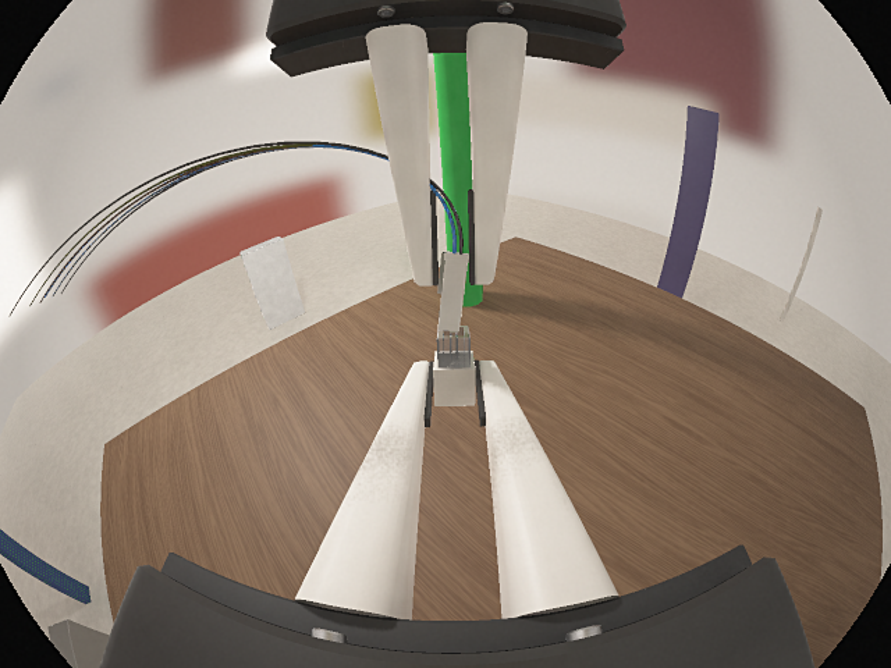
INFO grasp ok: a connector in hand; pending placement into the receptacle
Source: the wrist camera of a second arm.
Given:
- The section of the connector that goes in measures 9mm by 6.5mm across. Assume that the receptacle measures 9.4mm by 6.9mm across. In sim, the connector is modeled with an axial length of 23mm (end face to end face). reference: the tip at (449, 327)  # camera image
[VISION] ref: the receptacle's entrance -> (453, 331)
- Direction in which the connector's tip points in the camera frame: [-0.11, 0.94, 0.32]
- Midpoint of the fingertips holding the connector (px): (454, 284)
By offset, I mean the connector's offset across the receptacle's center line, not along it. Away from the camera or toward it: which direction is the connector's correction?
Away from the camera.
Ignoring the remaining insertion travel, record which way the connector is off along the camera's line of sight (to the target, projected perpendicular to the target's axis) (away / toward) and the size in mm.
Toward, 4.9 mm
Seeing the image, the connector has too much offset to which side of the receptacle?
The left
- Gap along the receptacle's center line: 0.0030 m
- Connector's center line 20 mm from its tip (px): (456, 263)
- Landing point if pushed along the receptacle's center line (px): (449, 336)
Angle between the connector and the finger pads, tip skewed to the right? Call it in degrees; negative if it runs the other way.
-7.7
